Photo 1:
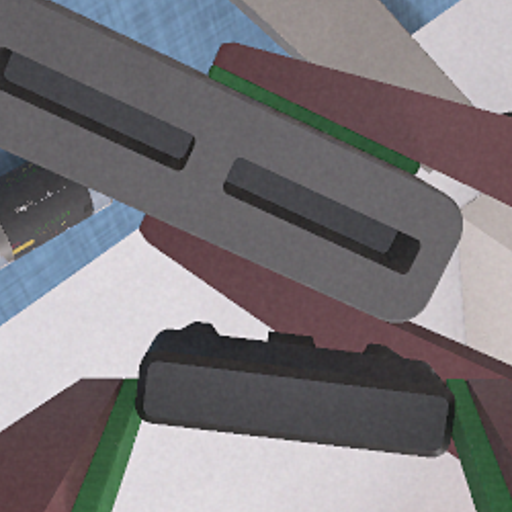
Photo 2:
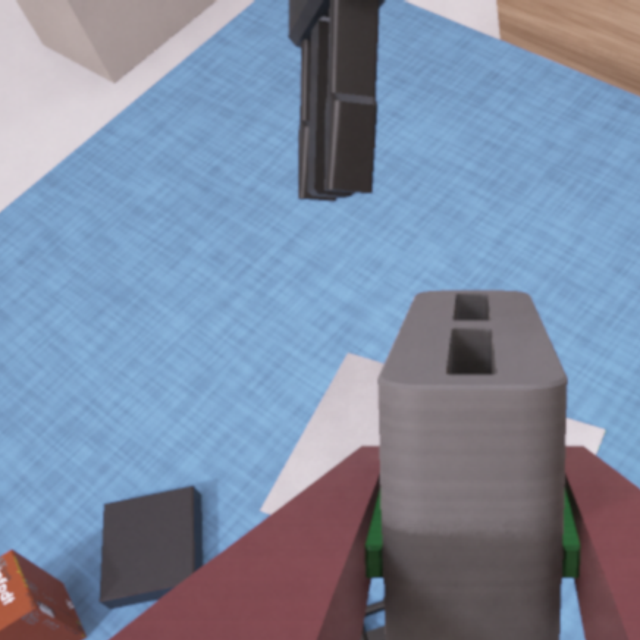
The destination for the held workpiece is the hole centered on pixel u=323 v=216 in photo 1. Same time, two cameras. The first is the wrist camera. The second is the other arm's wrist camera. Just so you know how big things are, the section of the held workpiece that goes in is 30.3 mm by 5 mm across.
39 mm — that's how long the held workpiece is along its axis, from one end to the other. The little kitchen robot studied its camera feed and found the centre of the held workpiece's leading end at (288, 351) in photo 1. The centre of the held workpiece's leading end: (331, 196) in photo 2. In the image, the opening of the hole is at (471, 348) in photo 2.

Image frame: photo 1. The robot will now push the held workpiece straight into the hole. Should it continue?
No. Tilt the held workpiece's back end 3° right and 5° down in the image, pivoting on its leading end. Twist it 18° clockwise, as seen from its back end. Shift the held workpiece 6.8 mm right and 15.8 mm up in the image. Then guide it straight in.
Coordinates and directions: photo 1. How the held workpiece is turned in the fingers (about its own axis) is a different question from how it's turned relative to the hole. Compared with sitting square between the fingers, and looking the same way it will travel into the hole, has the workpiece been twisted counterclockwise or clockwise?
clockwise
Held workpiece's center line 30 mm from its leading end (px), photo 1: (294, 390)
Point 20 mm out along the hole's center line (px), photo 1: (338, 237)
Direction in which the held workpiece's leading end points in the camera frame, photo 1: [-0.02, -0.14, 0.99]
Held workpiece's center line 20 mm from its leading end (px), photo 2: (336, 22)
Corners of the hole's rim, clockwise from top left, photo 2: (451, 327), (491, 327), (497, 375), (445, 375)
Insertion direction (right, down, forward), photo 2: [0.00, 0.96, 0.27]
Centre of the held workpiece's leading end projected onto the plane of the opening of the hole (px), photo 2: (337, 349)
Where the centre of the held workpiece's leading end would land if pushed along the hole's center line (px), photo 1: (278, 320)
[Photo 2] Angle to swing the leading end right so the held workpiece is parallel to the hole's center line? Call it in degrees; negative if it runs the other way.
4
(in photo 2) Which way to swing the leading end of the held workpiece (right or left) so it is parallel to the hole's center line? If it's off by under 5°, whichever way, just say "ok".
ok
